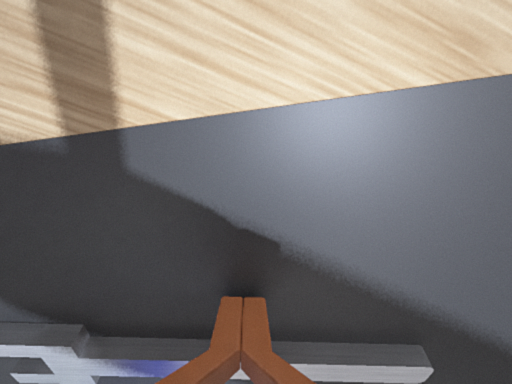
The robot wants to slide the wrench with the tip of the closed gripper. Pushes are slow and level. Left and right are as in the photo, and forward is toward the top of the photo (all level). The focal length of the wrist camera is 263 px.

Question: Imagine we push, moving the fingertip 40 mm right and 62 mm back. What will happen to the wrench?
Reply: It slides, and turns clockwise by about 15° (seen from above).

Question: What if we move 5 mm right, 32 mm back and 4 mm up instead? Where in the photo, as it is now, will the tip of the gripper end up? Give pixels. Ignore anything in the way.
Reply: (256, 356)

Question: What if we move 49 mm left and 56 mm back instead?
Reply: (153, 370)

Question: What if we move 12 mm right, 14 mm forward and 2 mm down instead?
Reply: (273, 283)
